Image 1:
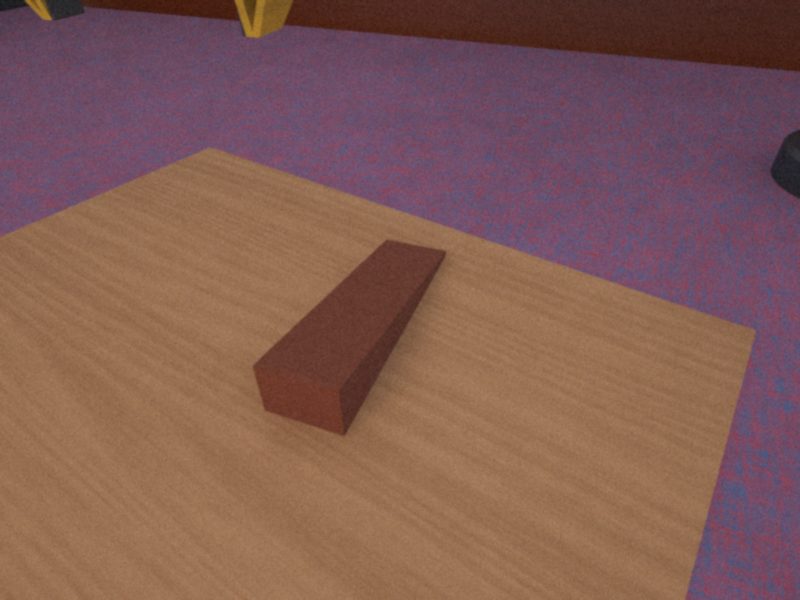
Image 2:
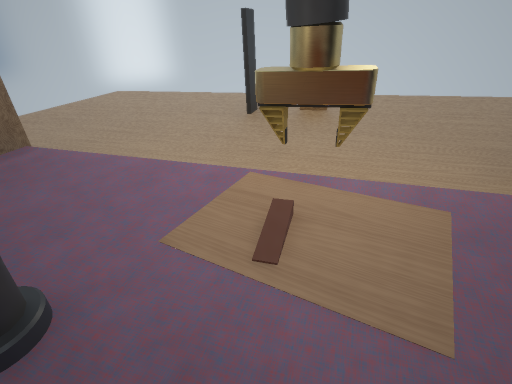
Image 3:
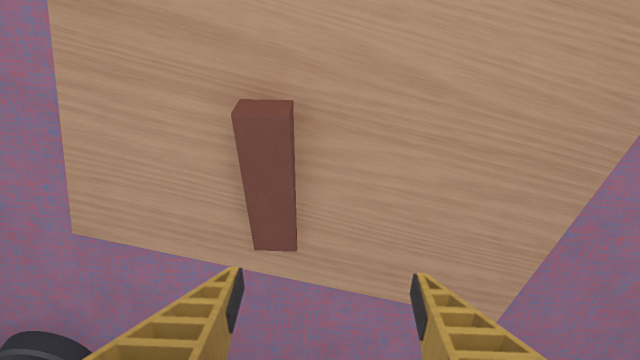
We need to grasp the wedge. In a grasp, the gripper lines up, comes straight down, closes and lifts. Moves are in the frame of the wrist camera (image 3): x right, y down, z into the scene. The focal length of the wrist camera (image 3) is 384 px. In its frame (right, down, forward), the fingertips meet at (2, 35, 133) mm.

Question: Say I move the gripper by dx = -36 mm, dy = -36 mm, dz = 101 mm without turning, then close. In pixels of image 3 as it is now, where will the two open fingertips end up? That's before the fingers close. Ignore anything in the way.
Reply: (218, 176) and (313, 179)

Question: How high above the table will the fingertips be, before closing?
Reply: 13 mm

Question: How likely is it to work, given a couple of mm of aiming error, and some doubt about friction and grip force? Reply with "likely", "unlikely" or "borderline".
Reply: likely
